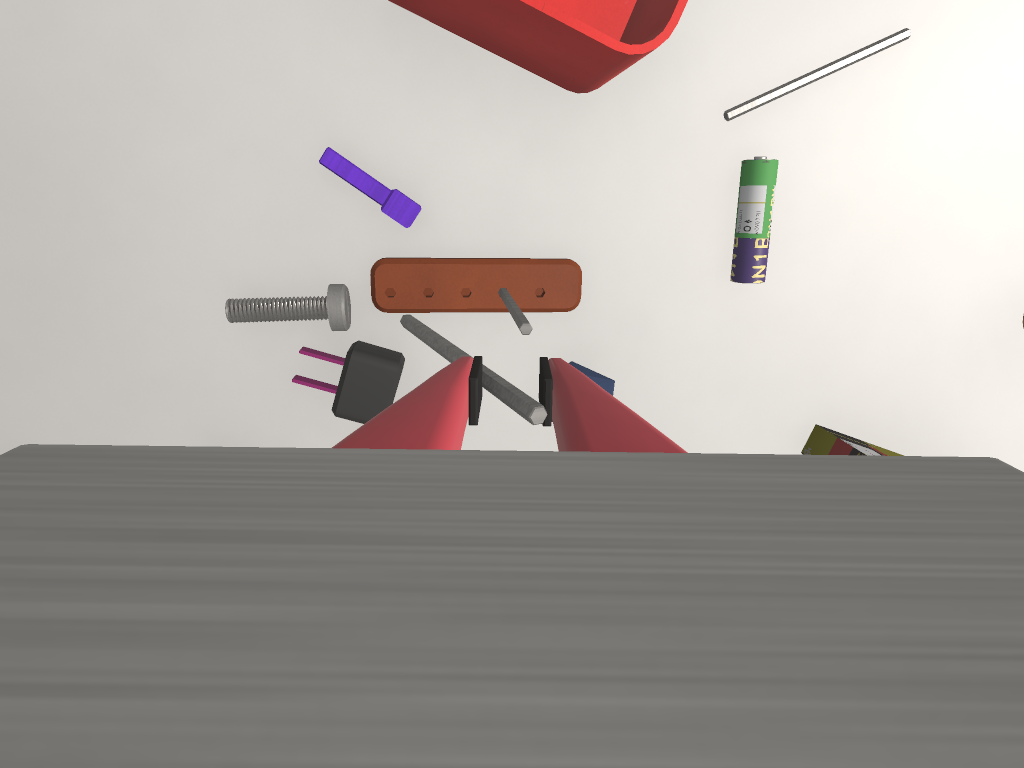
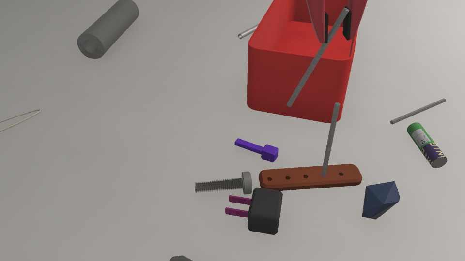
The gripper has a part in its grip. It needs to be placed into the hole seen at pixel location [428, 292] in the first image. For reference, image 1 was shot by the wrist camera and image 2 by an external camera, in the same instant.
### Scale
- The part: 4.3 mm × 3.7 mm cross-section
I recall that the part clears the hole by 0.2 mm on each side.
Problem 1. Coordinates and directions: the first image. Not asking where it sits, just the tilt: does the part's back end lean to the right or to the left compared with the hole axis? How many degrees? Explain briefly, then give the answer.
Tip at (406, 320)
50 mm back along its center line: (474, 369)
If it were straight, that would be at (394, 362)
The difference has a component of 79.1 px to the right
At about 4.38 px/mm, that's 79.1 / 4.38 = 18.1 mm
Its back end leans asin(18.1 / 50) = 21° that way, so its tip points to the left
Final answer: right, 21°
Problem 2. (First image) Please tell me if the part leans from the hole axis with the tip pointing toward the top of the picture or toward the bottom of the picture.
up
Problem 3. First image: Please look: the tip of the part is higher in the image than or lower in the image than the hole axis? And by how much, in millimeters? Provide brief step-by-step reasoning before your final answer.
Tip at (406, 320), hole at (428, 292)
Gap along the axis ≈ 74.7 mm
Pushed straight in, it lands at (416, 286)
Its miss has a component of 6.5 px toward the top of the picture
Scale that way ≈ 2.42 px/mm
Offset = 6.5 / 2.42 = 2.7 mm
Final answer: higher, 2.7 mm
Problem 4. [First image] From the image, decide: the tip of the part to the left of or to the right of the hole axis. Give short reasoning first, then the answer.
Tip at (406, 320), hole at (428, 292)
Gap along the axis ≈ 74.7 mm
Pushed straight in, it lands at (416, 286)
Its miss has a component of 12.0 px to the left
Scale that way ≈ 2.43 px/mm
Offset = 12.0 / 2.43 = 4.9 mm
Final answer: left
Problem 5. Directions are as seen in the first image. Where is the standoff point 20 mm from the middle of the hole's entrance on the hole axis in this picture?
(427, 300)
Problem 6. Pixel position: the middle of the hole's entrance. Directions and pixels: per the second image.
(287, 177)
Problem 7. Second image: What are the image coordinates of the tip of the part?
(288, 105)
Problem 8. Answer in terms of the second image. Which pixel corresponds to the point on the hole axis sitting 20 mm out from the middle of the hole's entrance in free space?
(289, 160)
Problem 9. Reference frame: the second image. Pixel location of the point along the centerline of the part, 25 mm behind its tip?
(304, 79)
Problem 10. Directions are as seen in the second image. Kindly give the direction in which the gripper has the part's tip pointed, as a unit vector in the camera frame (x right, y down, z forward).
[-0.36, 0.71, 0.60]
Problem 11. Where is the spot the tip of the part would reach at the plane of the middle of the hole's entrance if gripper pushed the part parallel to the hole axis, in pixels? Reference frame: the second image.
(281, 176)
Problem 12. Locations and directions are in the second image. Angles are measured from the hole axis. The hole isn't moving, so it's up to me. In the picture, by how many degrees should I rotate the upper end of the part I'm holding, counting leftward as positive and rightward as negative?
21°
